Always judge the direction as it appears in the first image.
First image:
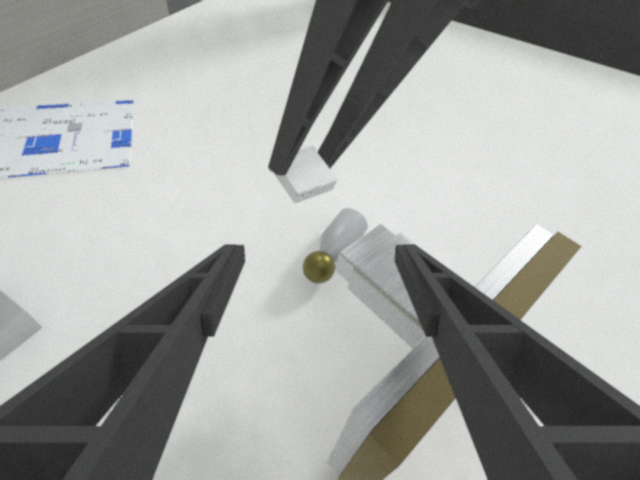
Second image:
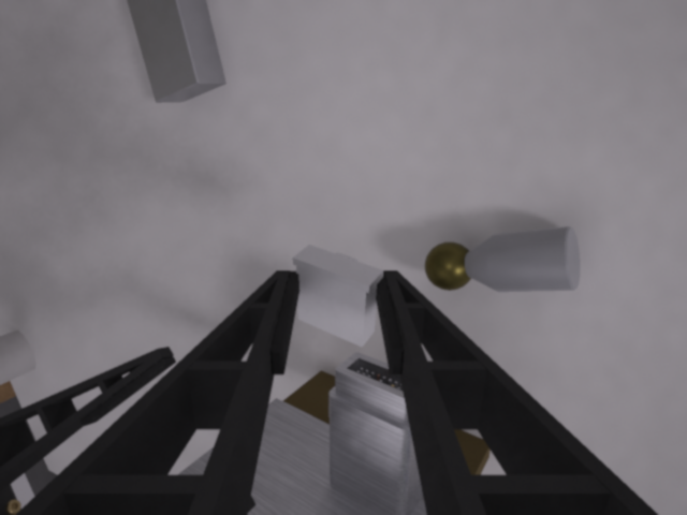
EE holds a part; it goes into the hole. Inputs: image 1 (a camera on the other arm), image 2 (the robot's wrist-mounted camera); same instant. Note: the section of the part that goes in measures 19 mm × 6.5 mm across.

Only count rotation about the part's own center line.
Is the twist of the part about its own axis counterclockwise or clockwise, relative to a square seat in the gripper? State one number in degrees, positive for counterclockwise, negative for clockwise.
31
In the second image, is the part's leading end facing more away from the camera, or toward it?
away
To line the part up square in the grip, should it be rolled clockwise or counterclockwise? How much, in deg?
31° clockwise
